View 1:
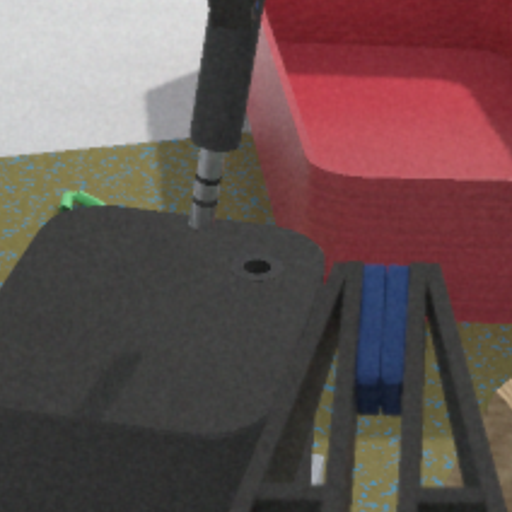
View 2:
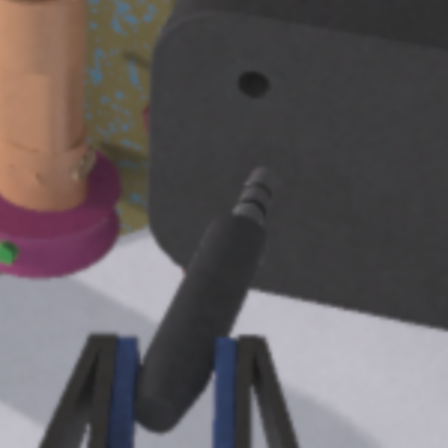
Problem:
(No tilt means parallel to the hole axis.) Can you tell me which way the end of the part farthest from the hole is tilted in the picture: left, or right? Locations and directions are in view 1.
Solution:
Right

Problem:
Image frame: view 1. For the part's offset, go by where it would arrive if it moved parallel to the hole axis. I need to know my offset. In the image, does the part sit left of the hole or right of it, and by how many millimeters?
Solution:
Left of it, 8.2 mm

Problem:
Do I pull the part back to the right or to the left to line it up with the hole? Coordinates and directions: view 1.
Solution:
right

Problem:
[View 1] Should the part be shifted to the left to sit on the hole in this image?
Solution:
No

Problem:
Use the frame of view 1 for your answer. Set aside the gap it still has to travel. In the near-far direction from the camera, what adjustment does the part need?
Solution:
Move it farther from the camera.

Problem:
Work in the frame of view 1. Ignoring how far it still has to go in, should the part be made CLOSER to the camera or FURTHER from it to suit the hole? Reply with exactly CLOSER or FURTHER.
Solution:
FURTHER

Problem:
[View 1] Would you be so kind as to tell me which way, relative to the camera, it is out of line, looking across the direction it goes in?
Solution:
Toward the camera
